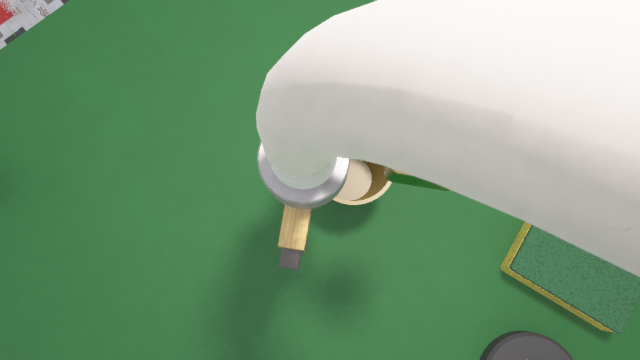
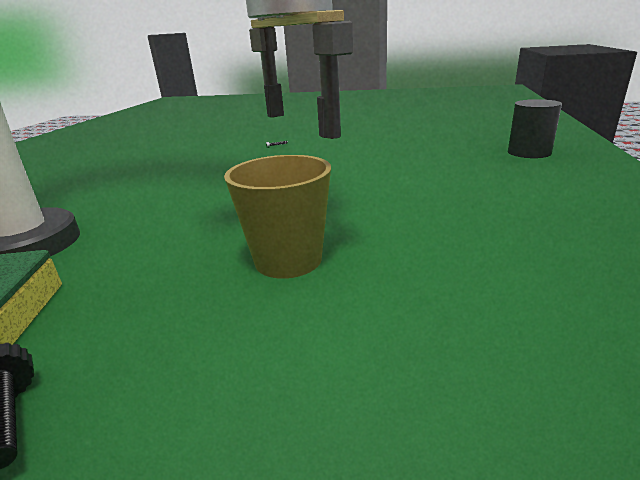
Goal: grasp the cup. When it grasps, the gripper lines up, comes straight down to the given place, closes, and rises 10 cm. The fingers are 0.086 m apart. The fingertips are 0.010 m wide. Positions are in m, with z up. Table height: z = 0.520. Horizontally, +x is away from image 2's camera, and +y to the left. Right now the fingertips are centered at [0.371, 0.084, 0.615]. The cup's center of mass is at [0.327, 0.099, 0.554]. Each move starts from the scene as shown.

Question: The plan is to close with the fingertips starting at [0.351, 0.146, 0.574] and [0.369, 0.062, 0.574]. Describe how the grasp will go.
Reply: It slips out as the fingers close.

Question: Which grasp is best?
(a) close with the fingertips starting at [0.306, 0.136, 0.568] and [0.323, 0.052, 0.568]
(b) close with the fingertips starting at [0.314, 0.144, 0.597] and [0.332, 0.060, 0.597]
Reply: (a)

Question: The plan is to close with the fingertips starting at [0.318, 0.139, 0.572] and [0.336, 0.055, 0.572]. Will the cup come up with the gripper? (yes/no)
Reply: yes

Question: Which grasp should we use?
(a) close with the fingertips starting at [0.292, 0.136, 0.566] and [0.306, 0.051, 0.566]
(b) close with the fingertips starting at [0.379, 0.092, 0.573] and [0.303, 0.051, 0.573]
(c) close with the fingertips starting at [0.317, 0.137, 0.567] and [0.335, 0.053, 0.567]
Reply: (c)

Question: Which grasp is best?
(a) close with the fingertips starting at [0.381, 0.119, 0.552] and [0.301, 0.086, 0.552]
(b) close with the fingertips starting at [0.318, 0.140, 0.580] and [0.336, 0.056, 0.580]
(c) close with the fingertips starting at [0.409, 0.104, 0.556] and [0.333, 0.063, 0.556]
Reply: (b)

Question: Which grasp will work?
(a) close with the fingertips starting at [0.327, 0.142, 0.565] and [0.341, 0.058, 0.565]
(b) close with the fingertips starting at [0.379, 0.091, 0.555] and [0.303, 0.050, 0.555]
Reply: (a)

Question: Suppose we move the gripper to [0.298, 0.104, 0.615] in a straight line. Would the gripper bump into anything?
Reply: No

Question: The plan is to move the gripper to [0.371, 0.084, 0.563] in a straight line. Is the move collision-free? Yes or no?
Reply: No

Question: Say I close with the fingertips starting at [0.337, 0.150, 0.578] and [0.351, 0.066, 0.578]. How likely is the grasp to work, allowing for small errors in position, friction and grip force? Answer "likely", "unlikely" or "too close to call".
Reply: too close to call
